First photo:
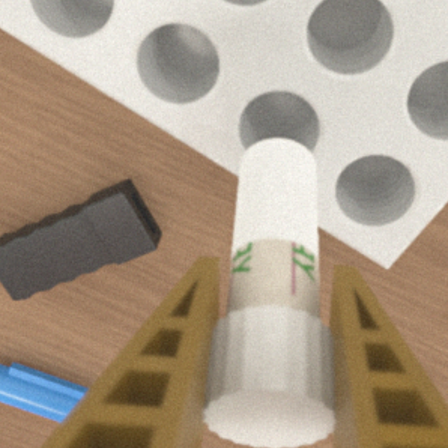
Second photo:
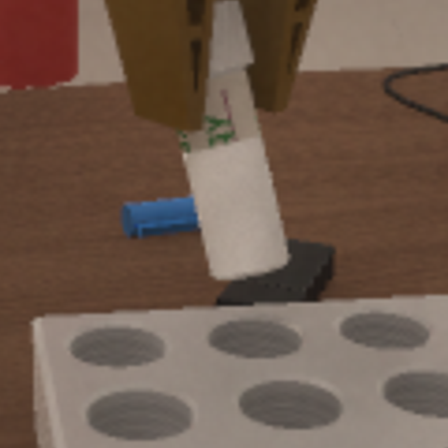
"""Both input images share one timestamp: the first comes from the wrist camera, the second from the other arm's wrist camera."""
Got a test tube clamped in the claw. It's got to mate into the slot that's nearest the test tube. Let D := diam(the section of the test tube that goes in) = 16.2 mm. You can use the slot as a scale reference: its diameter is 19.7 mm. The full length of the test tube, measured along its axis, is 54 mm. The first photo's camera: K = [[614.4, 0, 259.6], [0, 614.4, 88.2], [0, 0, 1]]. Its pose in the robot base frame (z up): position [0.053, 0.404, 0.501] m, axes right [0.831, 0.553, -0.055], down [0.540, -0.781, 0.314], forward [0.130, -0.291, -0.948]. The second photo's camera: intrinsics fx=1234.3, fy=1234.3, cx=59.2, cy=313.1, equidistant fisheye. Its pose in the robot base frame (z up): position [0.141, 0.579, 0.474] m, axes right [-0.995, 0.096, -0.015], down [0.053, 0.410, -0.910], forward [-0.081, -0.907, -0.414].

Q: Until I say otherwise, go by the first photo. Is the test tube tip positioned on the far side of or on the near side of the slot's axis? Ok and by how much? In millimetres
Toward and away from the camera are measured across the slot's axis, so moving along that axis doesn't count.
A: Far side, 1.8 mm
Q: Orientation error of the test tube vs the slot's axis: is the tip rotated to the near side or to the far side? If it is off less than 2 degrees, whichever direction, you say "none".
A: Near side
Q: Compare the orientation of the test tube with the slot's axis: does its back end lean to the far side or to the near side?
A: Far side
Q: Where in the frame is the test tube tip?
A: (278,162)
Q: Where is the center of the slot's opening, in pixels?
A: (278,131)
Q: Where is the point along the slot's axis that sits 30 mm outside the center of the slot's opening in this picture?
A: (274,190)
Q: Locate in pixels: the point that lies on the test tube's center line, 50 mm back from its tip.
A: (270,396)
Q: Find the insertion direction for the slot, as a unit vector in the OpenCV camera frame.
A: [0.06, -0.31, 0.95]
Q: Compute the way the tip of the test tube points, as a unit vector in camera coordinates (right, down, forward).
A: [0.05, -0.63, 0.78]
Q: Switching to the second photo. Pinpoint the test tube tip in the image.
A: (251,270)
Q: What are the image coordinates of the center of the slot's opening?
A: (255,334)
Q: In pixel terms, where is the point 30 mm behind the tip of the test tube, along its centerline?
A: (217,126)
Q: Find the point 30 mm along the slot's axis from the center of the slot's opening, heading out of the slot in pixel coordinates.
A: (262,197)
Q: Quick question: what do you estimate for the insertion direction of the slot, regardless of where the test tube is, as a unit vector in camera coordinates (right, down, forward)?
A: [0.02, 0.91, 0.41]
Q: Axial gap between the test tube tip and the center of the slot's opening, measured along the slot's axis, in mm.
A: 13.8 mm
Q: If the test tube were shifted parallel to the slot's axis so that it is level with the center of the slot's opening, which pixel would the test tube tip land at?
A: (248,332)
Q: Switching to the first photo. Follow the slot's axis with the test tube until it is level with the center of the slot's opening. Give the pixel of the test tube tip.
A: (279,138)
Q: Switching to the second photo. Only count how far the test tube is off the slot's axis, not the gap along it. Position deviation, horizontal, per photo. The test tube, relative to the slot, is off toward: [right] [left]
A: Left
